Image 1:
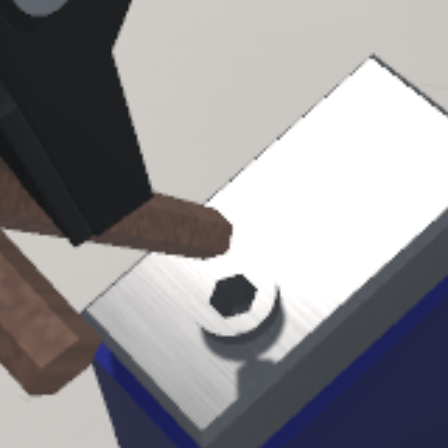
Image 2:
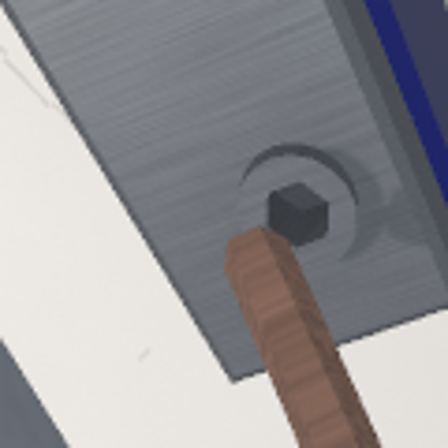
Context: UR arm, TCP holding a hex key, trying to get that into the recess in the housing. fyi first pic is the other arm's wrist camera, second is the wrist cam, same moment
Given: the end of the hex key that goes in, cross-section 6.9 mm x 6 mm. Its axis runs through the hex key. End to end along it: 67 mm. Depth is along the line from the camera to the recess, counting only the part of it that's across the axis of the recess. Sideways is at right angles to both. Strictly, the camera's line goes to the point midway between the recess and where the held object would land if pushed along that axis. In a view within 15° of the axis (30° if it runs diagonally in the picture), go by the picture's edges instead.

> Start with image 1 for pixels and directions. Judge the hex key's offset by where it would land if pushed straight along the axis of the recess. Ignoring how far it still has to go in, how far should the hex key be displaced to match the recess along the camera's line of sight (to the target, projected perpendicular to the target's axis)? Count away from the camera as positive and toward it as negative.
-3.2 mm

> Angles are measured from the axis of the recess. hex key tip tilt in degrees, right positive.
18.2

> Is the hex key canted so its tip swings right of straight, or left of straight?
Right

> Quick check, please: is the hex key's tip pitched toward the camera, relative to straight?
No

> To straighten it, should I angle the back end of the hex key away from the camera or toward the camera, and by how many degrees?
Away from the camera, 19.0 degrees

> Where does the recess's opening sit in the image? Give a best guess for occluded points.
[233, 295]

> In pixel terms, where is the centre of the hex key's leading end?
[211, 234]

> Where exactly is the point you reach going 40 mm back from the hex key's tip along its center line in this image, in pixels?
[47, 199]

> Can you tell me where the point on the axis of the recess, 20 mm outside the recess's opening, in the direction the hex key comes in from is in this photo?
[188, 220]

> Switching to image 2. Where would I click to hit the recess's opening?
[298, 215]

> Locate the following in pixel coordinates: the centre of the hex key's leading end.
[254, 251]

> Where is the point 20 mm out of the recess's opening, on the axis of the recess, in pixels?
[284, 314]

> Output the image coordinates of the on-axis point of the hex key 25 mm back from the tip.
[339, 444]

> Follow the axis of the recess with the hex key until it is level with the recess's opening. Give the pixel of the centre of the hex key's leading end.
[263, 202]

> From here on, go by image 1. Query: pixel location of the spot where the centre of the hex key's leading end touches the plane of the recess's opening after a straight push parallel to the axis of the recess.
[233, 272]
